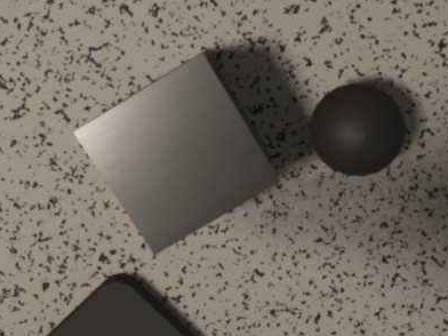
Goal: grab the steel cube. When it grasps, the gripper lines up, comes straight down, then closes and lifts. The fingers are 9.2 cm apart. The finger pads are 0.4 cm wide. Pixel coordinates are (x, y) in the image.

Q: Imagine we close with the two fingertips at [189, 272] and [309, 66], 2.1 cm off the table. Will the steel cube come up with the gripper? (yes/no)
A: no
